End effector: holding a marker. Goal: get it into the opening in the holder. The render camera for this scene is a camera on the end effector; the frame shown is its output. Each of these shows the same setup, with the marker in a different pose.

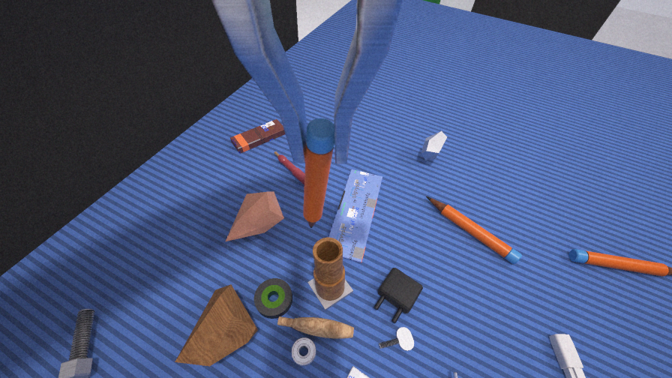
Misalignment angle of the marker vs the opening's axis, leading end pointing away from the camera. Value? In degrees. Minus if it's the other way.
13
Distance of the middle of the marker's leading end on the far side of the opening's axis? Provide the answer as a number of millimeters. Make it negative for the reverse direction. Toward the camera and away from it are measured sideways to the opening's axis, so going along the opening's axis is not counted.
11
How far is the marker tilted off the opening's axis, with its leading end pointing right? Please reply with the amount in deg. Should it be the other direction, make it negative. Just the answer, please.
-6
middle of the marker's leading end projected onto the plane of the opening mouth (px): (312, 239)
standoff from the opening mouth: 17 mm

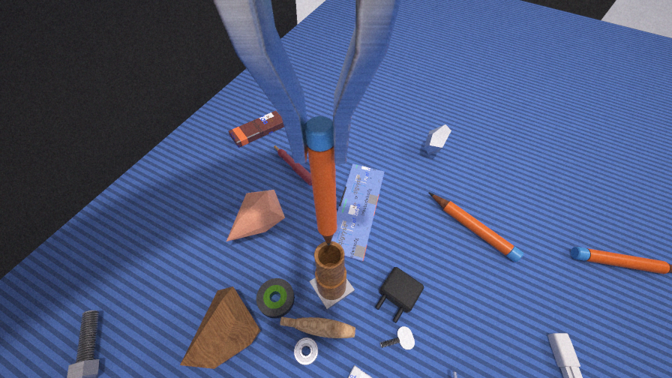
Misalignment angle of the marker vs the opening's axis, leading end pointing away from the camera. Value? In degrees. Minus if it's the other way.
0
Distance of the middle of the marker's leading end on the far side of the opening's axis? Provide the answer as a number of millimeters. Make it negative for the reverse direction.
0
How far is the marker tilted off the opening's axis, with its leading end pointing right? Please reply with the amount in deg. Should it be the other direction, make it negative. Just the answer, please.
0
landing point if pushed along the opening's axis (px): (329, 254)
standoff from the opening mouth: 15 mm

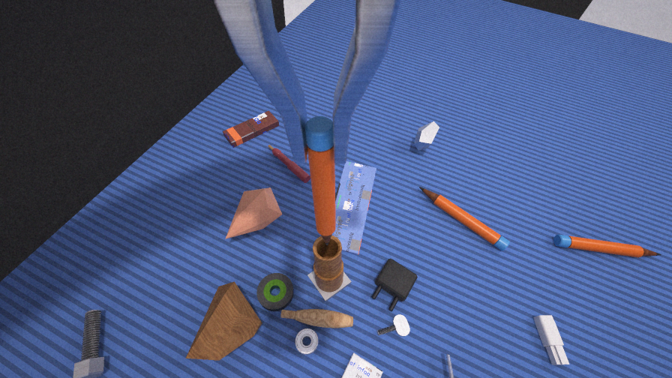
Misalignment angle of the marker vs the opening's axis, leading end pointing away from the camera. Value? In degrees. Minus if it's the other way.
0
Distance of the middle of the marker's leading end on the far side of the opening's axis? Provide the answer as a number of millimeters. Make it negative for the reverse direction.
-9
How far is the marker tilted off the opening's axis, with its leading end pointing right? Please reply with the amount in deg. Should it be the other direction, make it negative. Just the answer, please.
0
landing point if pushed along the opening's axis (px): (327, 257)
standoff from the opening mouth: 22 mm

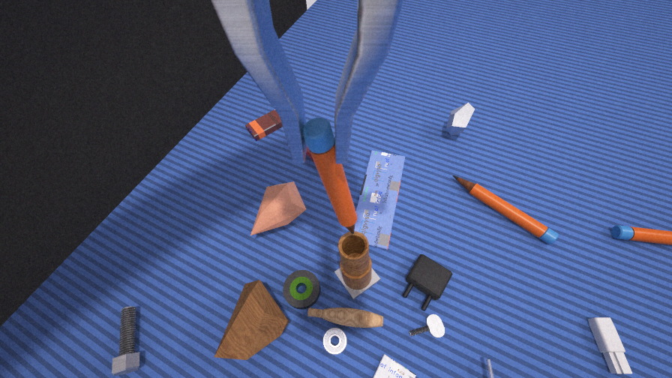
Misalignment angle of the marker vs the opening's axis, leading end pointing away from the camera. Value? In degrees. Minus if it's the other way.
2
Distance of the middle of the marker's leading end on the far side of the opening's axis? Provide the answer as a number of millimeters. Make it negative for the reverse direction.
5
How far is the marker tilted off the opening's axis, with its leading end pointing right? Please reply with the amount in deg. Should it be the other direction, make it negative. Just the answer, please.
6
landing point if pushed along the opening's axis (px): (353, 238)
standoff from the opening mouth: 10 mm
